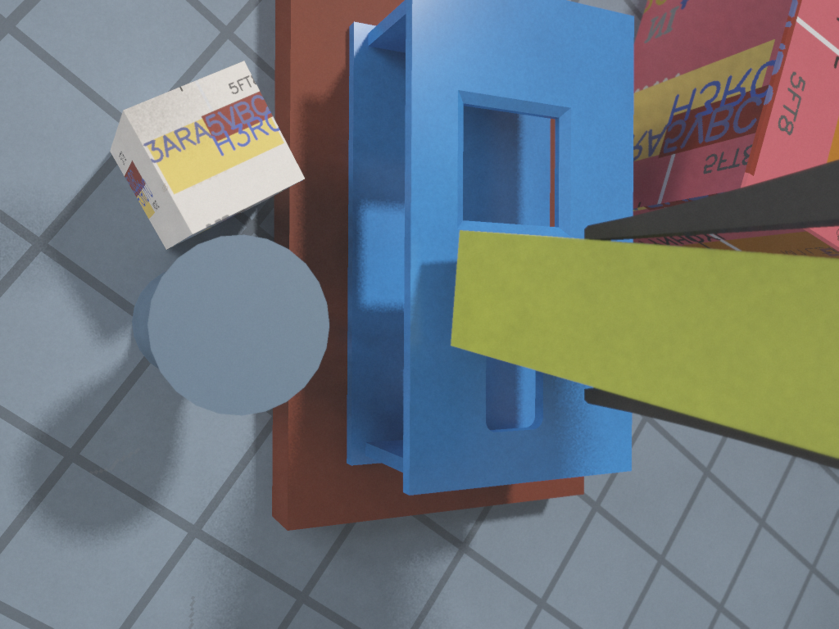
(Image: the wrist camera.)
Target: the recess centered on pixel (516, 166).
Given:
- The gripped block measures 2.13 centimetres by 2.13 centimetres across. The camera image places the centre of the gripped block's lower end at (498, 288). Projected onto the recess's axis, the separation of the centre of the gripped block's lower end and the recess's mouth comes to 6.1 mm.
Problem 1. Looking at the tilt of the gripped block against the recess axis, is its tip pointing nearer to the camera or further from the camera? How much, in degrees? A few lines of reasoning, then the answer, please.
Tip at (498, 288)
50 mm back along its center line: (735, 329)
If it were straight, that would be at (701, 277)
The difference has a component of 32.0 px further from the camera
At about 5.48 px/mm, that's 32.0 / 5.48 = 5.8 mm
Its tail end leans asin(5.8 / 50) = 7° that way, so its tip points nearer to the camera
Answer: 7° nearer

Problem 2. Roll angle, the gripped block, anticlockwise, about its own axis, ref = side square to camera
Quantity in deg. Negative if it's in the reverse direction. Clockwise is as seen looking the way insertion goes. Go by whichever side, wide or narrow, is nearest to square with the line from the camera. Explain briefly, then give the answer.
Across its tip, its midline runs from (494, 343) to (503, 233)
Square to the camera, that would run from (489, 343) to (508, 233)
So it's rolled about 7° anticlockwise
Answer: 7

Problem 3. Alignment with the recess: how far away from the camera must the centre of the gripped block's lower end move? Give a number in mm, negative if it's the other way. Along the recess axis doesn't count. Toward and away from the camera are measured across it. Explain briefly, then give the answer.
Tip at (498, 288), recess at (516, 166)
Gap along the axis ≈ 6.1 mm
Pushed straight in, it lands at (482, 289)
Its miss has a component of 55.8 px nearer to the camera
Scale that way ≈ 4.21 px/mm
Offset = 55.8 / 4.21 = 13.3 mm
Answer: 13.3

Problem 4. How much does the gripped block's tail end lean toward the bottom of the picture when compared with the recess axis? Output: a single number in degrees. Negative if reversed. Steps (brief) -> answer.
Tip at (498, 288)
50 mm back along its center line: (735, 329)
If it were straight, that would be at (701, 277)
The difference has a component of 62.0 px toward the bottom of the picture
At about 7.36 px/mm, that's 62.0 / 7.36 = 8.4 mm
Its tail end leans asin(8.4 / 50) = 10° that way, so its tip points toward the top of the picture
Answer: 10
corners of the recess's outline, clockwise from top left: (466, 101), (563, 116), (562, 226), (466, 219)
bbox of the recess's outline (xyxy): [466, 101, 563, 226]
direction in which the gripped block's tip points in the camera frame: [-0.56, -0.14, 0.81]
